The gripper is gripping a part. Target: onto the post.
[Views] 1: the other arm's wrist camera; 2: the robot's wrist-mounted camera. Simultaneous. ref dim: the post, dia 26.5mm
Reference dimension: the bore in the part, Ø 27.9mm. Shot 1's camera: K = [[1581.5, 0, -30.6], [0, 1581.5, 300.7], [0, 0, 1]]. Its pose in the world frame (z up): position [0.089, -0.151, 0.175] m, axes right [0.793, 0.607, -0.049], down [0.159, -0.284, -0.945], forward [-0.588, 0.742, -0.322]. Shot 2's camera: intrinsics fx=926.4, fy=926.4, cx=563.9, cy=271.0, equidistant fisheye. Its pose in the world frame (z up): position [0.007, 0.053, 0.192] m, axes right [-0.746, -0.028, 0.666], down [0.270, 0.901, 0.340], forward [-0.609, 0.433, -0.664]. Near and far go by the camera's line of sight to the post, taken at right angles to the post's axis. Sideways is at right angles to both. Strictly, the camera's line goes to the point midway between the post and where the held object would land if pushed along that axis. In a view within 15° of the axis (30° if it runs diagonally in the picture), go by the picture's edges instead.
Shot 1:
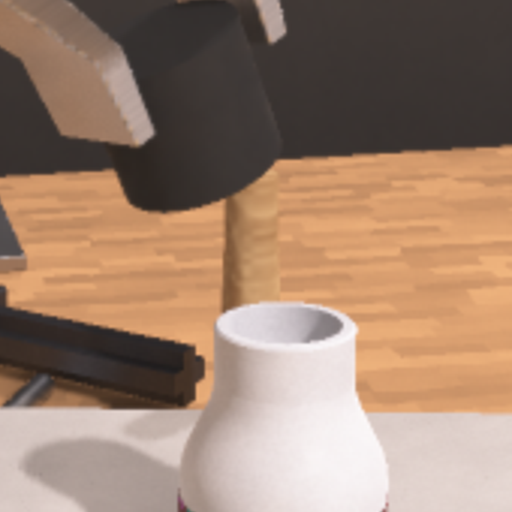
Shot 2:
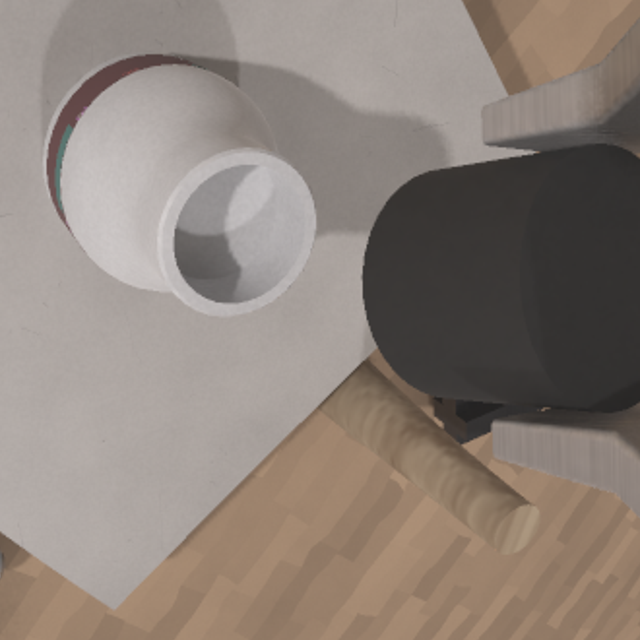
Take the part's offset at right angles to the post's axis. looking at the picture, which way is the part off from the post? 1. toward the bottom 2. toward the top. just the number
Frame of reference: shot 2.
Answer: 2
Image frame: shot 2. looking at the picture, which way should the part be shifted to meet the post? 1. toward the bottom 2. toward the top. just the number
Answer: 1
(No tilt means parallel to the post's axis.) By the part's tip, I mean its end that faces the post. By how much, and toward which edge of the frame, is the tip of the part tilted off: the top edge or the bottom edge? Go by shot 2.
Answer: 21° toward the bottom edge
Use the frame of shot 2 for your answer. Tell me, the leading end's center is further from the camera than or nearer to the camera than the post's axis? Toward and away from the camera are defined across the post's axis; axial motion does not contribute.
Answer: further
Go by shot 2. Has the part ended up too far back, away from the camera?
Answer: Yes
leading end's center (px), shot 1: [202, 168]
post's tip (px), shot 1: [284, 324]
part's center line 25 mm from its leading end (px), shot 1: [160, 54]
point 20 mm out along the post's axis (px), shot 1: [286, 222]
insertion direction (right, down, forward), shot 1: [0.05, 0.95, 0.32]
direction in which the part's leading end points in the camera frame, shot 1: [0.38, 0.81, 0.45]
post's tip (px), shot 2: [241, 235]
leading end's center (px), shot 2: [453, 283]
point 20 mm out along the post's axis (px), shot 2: [301, 282]
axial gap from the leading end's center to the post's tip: 27.3 mm
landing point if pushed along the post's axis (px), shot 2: [354, 223]
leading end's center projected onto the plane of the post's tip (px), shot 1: [202, 302]
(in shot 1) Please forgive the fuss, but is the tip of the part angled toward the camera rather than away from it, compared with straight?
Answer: No
